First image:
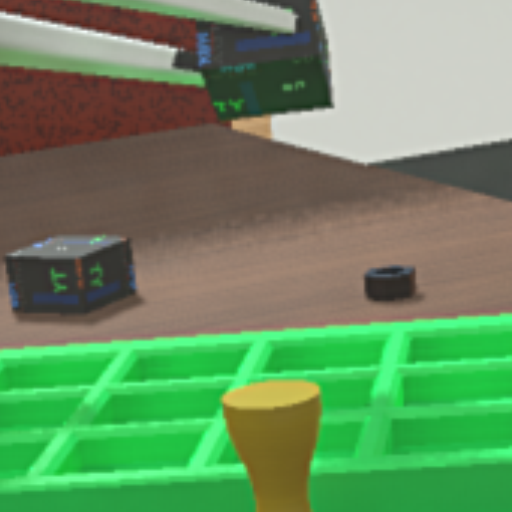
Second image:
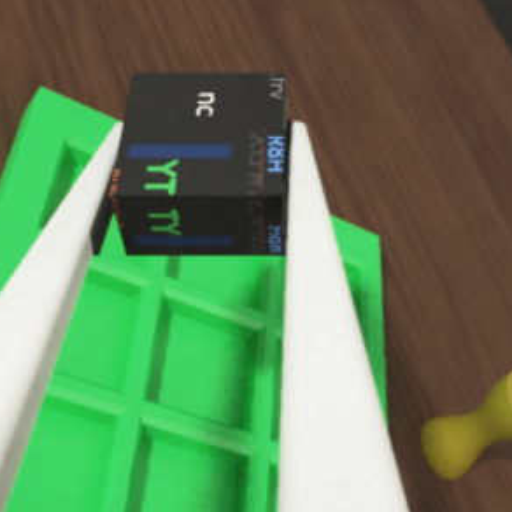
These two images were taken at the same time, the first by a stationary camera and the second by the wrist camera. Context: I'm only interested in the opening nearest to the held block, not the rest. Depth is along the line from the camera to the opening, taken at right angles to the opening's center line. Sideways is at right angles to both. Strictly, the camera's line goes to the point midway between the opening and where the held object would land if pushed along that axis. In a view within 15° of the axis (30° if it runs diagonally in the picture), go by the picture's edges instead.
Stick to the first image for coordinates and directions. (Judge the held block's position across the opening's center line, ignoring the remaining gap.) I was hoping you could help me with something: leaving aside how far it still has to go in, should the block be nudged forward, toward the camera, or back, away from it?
forward

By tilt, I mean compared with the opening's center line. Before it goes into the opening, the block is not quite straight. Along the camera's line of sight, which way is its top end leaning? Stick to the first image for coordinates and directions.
Away from the camera

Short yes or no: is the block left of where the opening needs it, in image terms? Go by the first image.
Yes

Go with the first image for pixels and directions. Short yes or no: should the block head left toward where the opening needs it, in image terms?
No
